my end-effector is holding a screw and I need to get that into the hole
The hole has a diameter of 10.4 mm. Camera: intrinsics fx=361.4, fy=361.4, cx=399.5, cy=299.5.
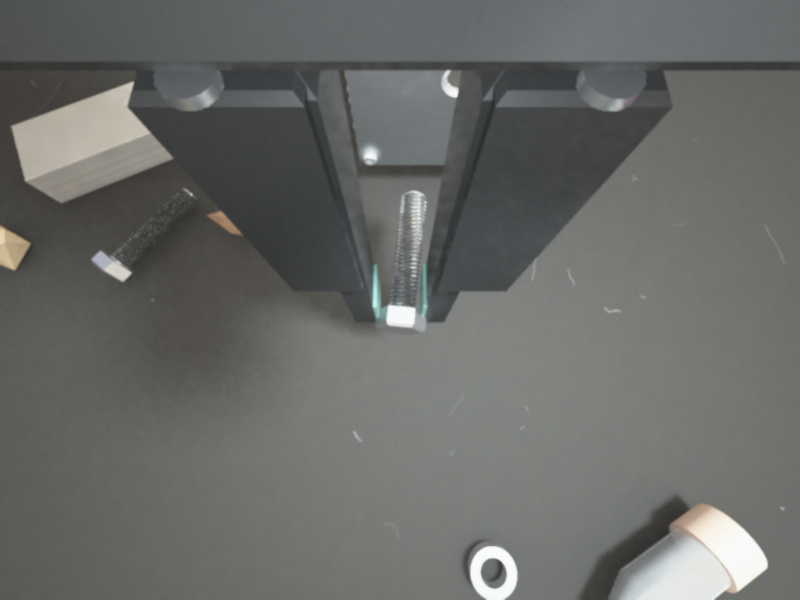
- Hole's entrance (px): x=461, y=81
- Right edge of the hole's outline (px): x=475, y=79
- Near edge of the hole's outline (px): x=461, y=68
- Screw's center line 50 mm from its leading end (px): x=400, y=320
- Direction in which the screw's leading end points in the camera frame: [0.11, -0.95, 0.28]
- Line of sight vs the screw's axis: 57.8°
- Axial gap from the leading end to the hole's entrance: 35.2 mm
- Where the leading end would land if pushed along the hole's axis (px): x=413, y=125
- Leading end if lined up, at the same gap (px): x=466, y=162
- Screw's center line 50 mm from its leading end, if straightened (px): x=415, y=320
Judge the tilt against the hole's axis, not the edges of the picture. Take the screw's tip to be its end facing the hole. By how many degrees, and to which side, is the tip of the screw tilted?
6.1° to the right
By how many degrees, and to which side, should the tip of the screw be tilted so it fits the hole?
6.1° to the left
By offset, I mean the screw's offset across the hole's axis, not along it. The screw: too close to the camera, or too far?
Too far
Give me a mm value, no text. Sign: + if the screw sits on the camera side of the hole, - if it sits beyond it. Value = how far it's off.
-19.3
